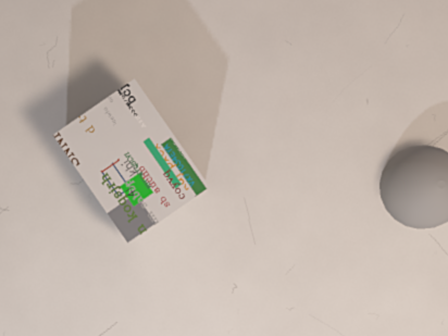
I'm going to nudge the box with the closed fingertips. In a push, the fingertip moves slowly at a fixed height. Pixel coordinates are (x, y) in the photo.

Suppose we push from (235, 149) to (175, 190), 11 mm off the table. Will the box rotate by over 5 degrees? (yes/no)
yes
